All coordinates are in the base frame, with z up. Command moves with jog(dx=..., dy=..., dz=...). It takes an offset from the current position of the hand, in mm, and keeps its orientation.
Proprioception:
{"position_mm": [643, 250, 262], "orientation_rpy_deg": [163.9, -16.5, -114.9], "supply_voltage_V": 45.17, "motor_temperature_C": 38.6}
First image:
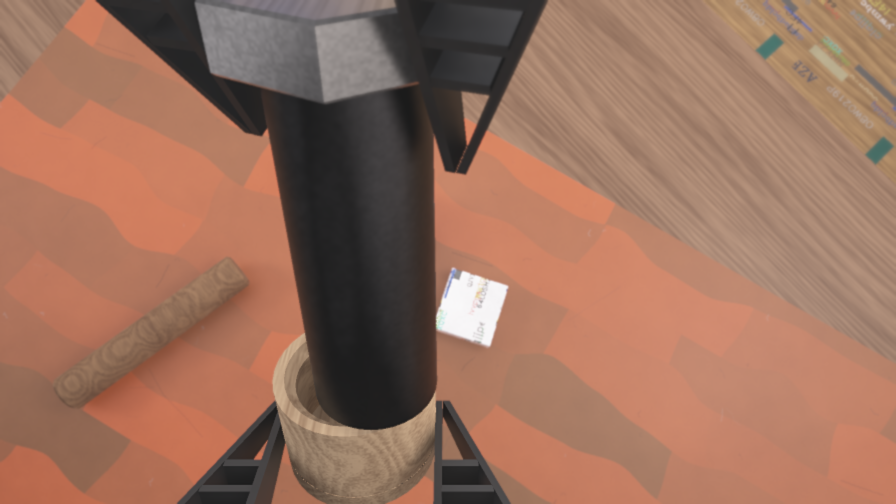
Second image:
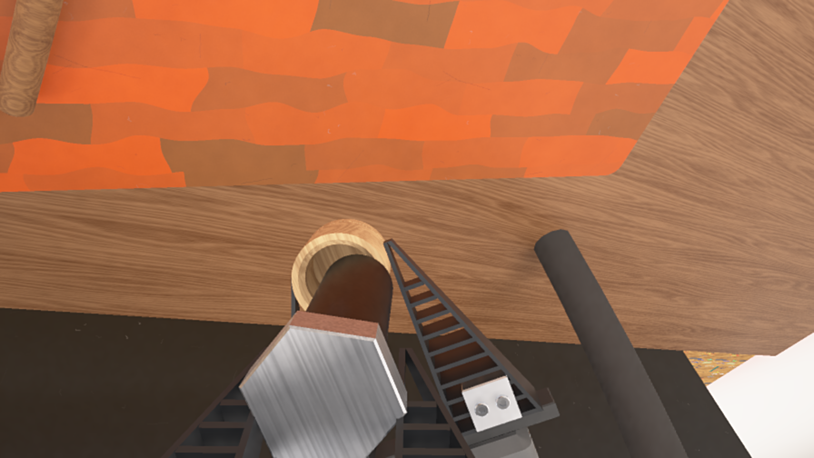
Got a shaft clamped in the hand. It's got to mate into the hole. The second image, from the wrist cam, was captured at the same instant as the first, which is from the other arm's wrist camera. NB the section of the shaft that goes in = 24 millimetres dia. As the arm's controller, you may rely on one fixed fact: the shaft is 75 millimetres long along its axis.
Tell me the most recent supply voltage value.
45.17 V
